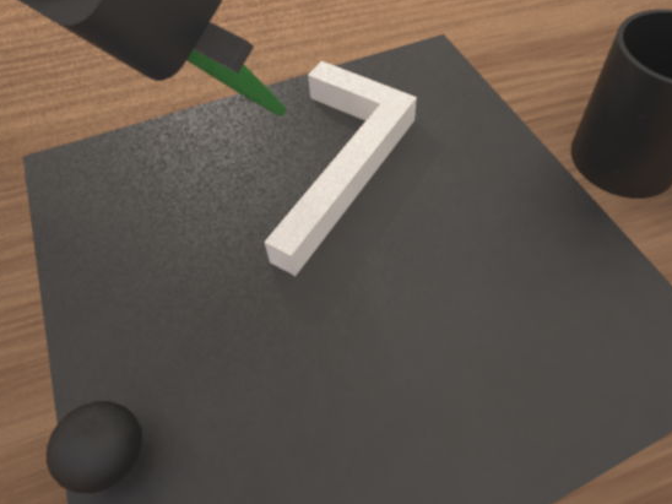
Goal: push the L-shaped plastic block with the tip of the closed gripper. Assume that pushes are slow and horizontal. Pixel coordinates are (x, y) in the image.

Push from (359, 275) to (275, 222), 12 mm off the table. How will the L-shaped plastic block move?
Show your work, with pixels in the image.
In the image, it goes mostly left.
The center of mass is at (349, 148).
The push's line passes below the center of mass.
Pushing left, below the center of mass, turns it clockwise.
Answer: It slides, and turns clockwise by about 15° (seen from above).
